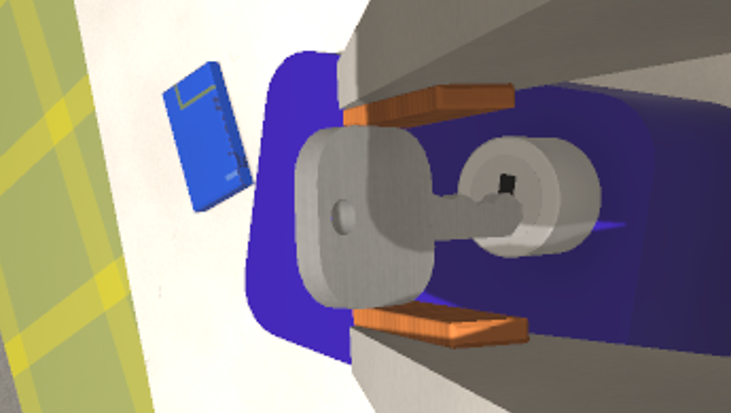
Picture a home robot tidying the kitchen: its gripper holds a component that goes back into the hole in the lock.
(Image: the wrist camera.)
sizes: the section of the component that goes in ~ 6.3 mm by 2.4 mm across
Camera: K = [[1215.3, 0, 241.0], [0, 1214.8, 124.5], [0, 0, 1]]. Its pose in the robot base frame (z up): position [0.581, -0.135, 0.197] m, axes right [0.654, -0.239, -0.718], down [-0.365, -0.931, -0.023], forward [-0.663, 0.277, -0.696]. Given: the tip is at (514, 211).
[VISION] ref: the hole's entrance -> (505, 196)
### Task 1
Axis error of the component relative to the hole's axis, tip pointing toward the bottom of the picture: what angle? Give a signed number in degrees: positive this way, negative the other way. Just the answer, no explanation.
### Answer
1
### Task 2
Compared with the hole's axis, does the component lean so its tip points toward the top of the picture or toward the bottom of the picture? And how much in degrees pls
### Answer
Down, 1°
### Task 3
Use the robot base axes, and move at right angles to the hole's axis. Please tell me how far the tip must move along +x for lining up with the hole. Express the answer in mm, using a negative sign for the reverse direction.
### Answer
-9
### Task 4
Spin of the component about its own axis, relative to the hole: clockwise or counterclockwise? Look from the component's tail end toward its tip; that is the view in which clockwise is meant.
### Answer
Counterclockwise
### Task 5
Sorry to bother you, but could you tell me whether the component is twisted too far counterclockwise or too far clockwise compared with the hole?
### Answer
Counterclockwise
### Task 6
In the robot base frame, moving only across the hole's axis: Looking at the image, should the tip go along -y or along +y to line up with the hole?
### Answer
+y
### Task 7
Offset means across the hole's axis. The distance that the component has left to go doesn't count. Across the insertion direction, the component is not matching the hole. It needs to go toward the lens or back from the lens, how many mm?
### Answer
Back from the lens, 10 mm.
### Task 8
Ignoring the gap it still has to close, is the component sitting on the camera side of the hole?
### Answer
Yes
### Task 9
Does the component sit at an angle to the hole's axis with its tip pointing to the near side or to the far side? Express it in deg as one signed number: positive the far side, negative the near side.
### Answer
0
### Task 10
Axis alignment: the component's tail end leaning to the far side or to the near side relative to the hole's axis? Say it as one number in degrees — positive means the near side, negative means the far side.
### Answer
0
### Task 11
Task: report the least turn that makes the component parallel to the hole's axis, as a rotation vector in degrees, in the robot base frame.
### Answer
[0, 0, 0]
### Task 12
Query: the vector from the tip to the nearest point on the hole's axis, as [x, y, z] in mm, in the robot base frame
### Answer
[-8.9, 4.9, 0.0]
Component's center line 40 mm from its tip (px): (307, 218)
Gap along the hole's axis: 13 mm
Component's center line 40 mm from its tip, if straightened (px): (307, 221)
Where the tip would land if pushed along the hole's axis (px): (567, 209)
